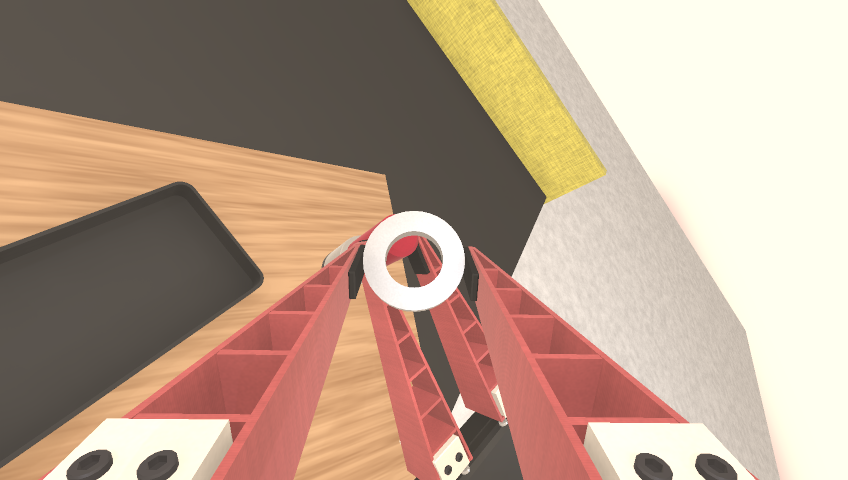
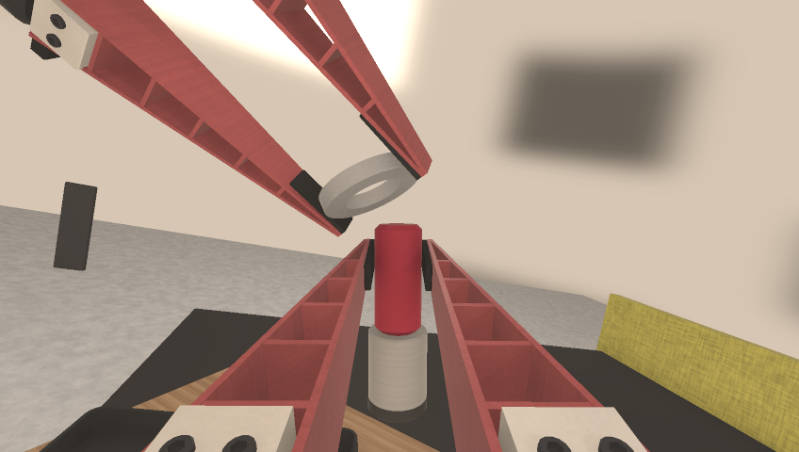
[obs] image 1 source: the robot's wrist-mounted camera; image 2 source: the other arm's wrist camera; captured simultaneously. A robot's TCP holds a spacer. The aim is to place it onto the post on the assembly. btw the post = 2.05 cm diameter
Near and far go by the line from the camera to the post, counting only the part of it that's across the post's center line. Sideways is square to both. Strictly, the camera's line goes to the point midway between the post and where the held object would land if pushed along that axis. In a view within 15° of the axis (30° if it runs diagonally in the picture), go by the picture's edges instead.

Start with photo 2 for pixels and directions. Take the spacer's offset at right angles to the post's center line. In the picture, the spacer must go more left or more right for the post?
More right

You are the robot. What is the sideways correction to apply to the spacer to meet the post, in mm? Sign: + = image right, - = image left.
+10 mm

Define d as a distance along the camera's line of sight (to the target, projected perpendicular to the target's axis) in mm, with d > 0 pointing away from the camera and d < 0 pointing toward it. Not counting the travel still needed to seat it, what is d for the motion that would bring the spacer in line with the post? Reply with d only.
13

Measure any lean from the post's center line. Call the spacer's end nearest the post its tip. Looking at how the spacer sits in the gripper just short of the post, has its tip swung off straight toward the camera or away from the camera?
Its tip has swung 17° toward the camera.

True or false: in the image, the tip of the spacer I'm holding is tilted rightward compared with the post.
True

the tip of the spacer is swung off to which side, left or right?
right
